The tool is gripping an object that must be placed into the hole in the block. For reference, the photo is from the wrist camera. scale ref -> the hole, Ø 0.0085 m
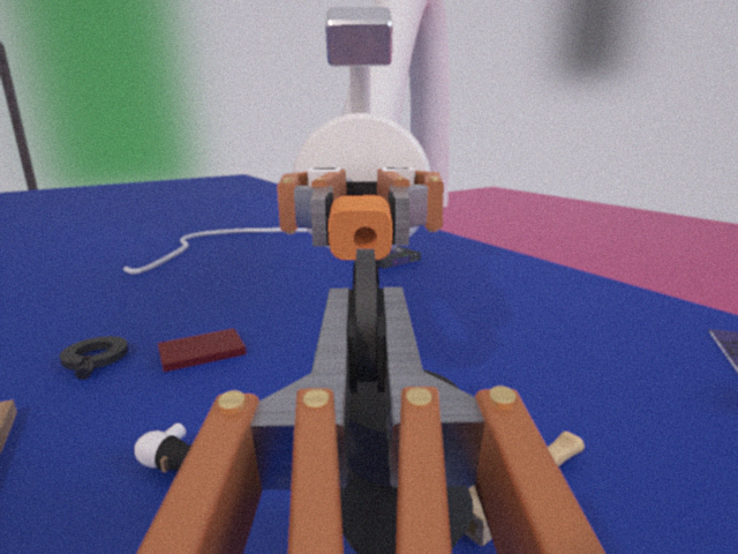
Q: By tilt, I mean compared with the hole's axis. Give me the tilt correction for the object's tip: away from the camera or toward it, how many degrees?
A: Away from the camera, 5°

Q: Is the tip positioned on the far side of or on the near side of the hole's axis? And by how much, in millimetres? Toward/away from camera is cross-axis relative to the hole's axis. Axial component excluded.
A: 0.0 mm

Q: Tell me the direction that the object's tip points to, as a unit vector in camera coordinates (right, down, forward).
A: [-0.02, -0.53, 0.85]

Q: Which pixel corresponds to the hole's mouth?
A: [365, 237]

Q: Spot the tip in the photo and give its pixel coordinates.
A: [365, 265]

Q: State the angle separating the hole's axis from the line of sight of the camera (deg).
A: 21°

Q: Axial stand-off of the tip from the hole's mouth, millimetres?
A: 23.2 mm

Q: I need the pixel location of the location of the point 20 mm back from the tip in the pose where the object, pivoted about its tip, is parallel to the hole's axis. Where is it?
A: [366, 295]

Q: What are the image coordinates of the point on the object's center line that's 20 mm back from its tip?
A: [366, 300]

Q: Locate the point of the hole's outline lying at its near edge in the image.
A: [365, 226]

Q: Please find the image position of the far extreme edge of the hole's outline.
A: [365, 249]

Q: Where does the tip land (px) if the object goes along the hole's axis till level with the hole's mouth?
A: [365, 237]
